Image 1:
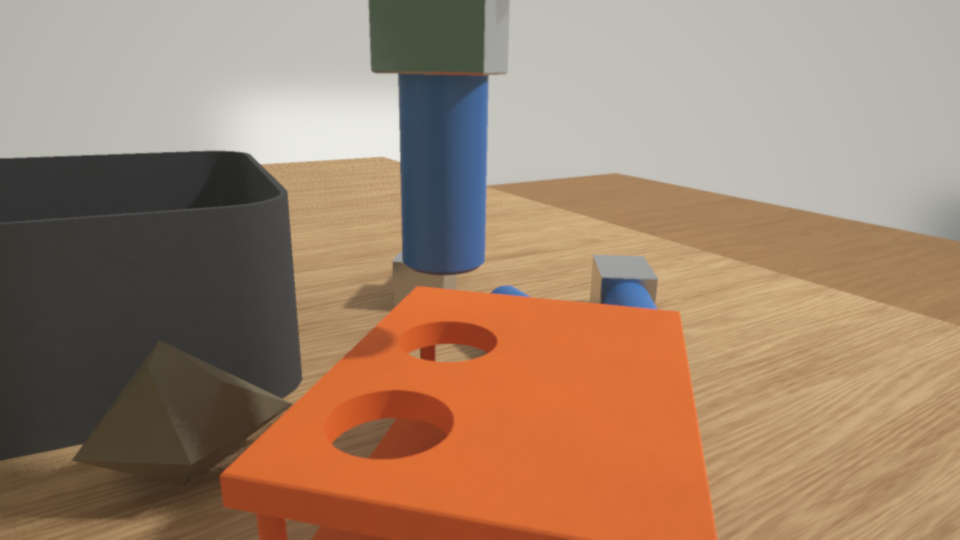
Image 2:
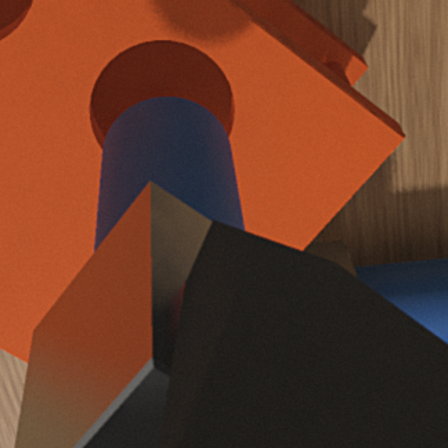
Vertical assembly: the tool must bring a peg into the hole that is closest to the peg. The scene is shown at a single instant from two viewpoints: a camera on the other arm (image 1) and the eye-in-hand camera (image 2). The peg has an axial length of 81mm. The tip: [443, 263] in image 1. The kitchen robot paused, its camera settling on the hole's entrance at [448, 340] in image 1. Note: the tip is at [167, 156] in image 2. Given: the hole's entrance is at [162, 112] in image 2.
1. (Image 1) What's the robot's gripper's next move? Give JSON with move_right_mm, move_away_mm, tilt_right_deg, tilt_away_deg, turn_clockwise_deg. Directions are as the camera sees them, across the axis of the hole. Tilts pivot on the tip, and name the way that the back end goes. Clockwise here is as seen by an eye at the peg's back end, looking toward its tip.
{"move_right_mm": 1.1, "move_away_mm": 0.0, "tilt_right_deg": 0, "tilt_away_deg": 0, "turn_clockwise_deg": 0}
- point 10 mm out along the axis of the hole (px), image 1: [448, 304]
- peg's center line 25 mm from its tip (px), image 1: [443, 163]
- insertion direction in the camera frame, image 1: [-0.02, 0.95, 0.30]
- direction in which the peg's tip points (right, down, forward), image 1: [-0.02, 0.95, 0.31]
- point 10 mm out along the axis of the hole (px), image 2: [163, 135]
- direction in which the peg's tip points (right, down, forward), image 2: [-0.03, -0.59, 0.81]
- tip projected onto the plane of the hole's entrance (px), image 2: [164, 107]
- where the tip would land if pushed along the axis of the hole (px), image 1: [444, 340]
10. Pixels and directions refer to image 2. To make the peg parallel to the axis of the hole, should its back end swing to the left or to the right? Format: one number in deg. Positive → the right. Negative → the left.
0
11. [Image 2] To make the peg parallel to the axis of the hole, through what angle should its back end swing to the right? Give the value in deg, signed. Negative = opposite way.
0
